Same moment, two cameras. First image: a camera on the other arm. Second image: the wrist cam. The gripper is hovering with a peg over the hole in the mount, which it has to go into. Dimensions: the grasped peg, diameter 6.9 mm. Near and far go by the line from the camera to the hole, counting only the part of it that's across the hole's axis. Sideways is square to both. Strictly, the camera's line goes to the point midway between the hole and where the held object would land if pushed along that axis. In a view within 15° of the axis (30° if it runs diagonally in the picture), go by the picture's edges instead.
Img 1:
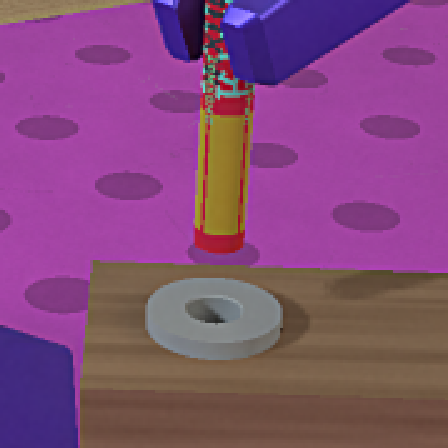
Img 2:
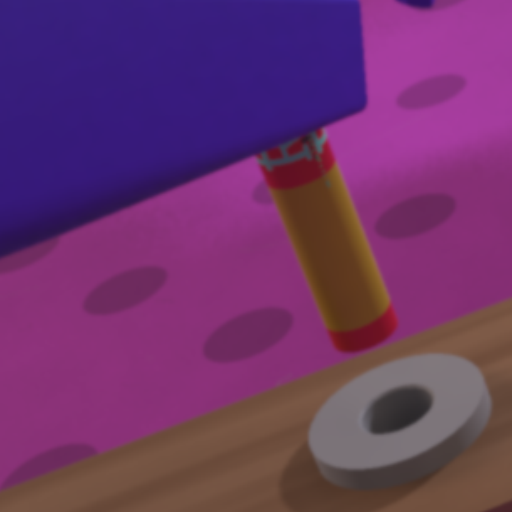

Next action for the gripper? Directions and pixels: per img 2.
It's lined up and straight, so slide it straight in.
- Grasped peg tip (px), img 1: [218, 242]
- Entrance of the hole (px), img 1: [214, 308]
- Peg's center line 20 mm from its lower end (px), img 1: [227, 101]
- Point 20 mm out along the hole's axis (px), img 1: [222, 175]
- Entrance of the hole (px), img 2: [396, 408]
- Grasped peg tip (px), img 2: [365, 332]
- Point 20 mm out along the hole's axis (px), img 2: [334, 250]
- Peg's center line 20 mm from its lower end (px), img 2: [298, 165]
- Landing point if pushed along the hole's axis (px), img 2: [396, 410]
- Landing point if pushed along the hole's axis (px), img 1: [215, 308]
